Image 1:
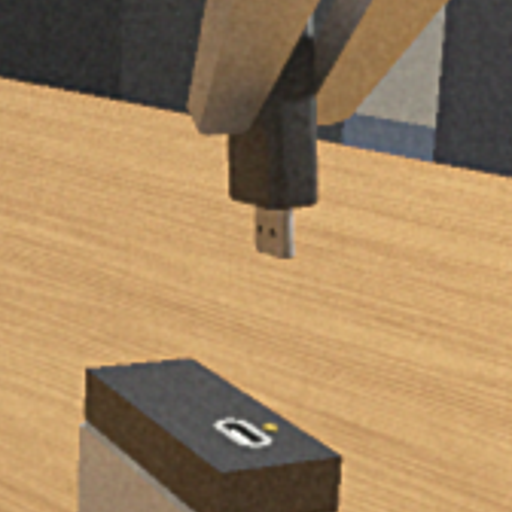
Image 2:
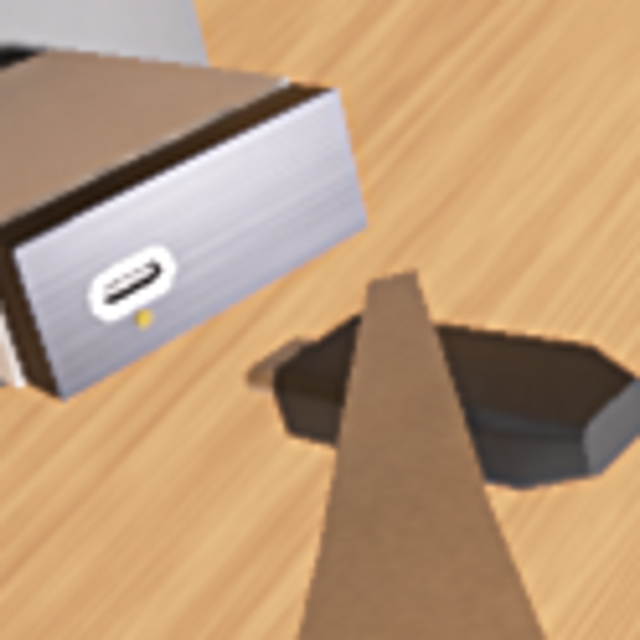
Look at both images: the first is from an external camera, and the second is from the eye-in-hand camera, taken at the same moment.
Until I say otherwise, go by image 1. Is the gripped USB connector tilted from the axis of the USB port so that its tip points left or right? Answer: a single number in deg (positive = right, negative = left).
5
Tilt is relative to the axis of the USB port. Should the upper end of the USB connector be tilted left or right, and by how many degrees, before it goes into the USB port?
Right, 5 degrees
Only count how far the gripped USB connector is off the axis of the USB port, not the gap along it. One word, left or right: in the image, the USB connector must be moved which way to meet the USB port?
left
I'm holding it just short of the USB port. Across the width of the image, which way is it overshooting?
To the right.
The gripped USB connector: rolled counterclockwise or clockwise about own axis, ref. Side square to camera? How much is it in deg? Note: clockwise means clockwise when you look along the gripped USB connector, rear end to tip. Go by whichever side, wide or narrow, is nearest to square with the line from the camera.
Counterclockwise, 29°
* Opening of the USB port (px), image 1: (242, 432)
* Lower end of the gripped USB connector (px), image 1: (275, 254)
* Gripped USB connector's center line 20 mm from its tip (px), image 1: (270, 104)
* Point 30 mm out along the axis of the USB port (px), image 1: (254, 220)
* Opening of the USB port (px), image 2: (132, 282)
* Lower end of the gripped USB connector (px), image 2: (274, 363)
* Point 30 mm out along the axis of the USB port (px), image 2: (314, 342)
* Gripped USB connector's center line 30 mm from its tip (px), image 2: (524, 410)
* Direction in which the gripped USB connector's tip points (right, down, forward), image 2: [-0.70, -0.02, 0.72]
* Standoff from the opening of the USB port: 25.6 mm
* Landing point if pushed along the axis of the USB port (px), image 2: (122, 309)
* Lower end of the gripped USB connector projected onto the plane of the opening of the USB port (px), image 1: (264, 435)
